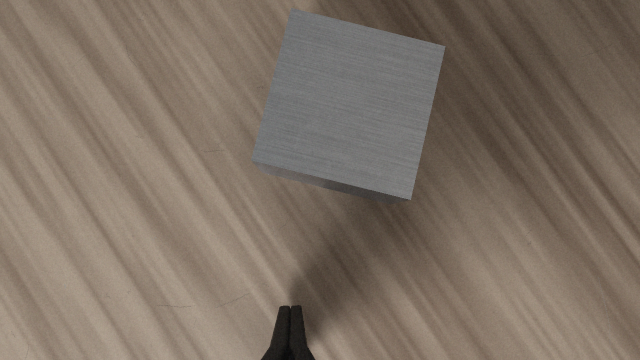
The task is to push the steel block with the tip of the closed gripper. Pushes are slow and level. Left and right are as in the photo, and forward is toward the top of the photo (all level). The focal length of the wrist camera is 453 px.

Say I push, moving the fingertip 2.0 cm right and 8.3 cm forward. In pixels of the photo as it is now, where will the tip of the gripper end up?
[342, 120]

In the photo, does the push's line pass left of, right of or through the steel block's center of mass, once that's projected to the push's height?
Through it

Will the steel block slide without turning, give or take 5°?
Yes
